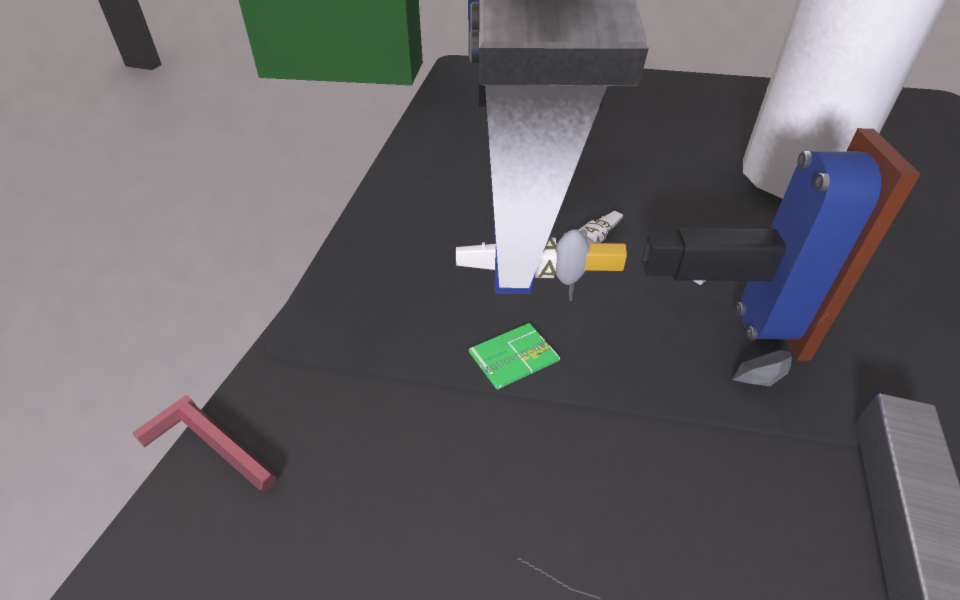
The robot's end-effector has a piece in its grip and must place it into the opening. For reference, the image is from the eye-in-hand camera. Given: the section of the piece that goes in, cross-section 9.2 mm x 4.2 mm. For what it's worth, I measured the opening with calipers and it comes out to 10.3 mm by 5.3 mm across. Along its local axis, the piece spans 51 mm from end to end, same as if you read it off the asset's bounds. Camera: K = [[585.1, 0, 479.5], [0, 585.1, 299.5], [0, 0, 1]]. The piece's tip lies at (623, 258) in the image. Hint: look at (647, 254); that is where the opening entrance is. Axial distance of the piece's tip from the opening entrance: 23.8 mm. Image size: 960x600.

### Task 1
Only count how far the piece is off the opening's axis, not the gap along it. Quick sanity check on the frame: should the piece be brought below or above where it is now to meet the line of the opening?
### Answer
Above
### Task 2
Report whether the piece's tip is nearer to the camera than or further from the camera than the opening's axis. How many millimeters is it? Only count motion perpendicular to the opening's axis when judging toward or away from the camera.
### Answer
nearer, 59.8 mm
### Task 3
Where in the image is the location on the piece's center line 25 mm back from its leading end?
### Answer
(542, 257)
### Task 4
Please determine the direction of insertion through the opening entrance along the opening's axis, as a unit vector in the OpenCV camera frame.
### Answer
[1.00, 0.01, 0.00]
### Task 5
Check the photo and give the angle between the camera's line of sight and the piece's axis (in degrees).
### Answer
78°
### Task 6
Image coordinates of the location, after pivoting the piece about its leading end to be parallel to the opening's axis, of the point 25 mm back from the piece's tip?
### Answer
(542, 258)
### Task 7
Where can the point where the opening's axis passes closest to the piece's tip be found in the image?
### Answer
(588, 254)
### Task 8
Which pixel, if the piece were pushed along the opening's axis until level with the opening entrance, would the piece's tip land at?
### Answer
(701, 259)
